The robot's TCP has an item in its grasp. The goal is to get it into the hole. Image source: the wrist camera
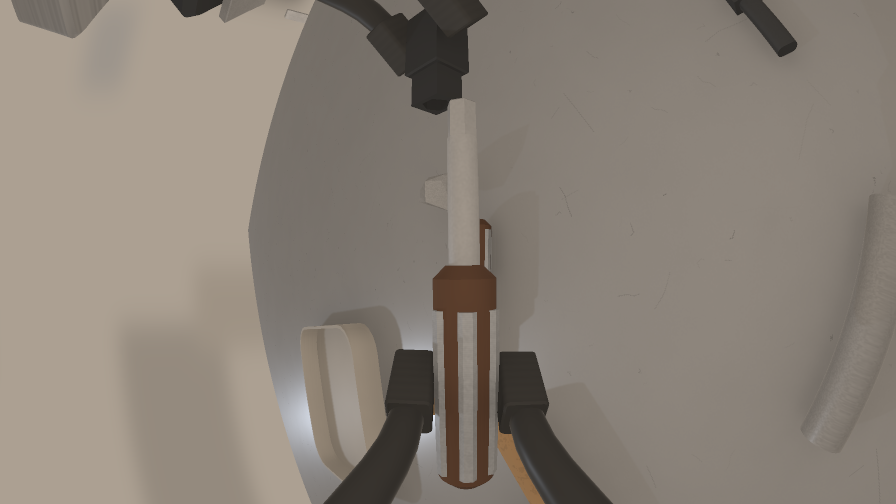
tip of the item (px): (461, 103)
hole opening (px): (436, 104)
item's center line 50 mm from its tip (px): (464, 305)
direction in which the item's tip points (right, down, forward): [-0.02, -1.00, 0.00]
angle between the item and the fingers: 64°
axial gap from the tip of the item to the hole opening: 3 mm
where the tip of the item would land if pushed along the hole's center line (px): (460, 92)
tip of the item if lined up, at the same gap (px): (436, 114)
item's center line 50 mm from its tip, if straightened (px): (464, 305)
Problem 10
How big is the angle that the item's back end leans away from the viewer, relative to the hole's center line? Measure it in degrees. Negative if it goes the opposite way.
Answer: 0
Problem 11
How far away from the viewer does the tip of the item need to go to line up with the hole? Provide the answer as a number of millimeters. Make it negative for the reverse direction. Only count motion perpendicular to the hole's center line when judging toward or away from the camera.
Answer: 7
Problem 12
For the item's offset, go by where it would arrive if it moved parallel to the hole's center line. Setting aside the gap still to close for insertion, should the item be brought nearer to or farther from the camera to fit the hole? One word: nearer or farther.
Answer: farther
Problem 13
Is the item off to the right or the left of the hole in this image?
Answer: The right
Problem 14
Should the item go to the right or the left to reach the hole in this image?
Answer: The left
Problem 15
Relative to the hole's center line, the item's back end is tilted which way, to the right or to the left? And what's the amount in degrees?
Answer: 0°
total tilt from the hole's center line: 0°
